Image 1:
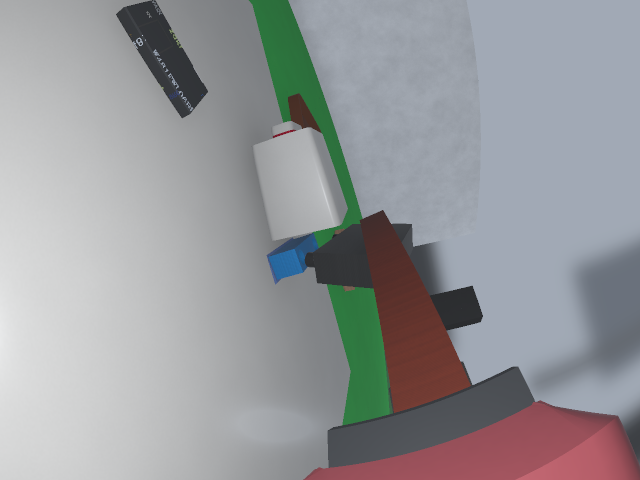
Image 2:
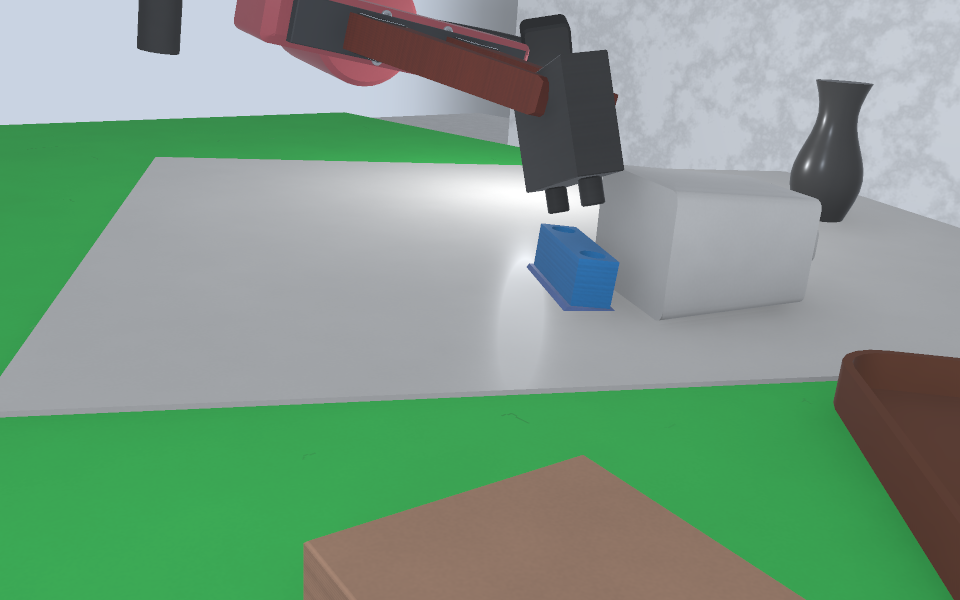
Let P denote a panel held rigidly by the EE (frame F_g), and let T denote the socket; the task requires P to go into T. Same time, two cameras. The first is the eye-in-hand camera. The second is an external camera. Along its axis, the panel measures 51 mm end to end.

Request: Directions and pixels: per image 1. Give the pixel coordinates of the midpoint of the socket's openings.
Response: (309, 250)

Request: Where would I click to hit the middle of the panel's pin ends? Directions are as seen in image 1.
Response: (322, 249)

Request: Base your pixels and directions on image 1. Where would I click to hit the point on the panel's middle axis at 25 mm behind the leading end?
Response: (360, 250)

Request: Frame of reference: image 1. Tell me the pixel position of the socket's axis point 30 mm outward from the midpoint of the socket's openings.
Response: (352, 236)

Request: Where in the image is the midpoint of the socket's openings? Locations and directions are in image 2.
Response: (577, 241)

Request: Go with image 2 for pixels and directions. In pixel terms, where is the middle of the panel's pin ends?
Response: (575, 209)

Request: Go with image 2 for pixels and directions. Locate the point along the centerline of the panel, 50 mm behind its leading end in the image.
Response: (555, 74)

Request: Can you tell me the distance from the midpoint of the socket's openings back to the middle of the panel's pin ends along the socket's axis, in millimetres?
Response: 10.5 mm

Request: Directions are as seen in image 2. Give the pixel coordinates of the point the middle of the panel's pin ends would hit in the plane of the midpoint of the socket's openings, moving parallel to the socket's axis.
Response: (570, 236)

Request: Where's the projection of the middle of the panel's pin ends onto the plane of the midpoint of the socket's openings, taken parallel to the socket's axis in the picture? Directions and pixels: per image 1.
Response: (306, 253)

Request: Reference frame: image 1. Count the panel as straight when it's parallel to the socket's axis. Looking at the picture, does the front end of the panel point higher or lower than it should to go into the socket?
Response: higher

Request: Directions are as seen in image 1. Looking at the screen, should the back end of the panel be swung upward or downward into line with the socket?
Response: upward

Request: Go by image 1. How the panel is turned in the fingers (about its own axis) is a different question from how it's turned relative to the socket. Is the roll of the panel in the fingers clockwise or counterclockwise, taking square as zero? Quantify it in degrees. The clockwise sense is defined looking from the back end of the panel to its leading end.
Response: clockwise, 22°

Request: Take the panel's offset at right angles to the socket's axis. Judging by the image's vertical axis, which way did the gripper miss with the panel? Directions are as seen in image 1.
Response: Down

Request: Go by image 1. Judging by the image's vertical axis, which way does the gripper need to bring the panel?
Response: Up

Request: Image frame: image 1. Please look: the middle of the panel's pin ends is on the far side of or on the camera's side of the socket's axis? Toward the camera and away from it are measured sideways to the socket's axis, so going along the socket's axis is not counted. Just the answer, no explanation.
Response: camera's side

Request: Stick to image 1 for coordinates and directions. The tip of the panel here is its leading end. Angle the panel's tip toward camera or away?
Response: toward

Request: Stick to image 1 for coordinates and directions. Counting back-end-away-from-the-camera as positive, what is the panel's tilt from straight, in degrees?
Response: -15 degrees

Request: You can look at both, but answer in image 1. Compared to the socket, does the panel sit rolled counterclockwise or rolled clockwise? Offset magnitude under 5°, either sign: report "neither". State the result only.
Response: neither

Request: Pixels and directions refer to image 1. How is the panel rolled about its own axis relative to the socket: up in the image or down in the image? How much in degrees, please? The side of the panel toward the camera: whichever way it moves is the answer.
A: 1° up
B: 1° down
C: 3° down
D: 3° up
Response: C
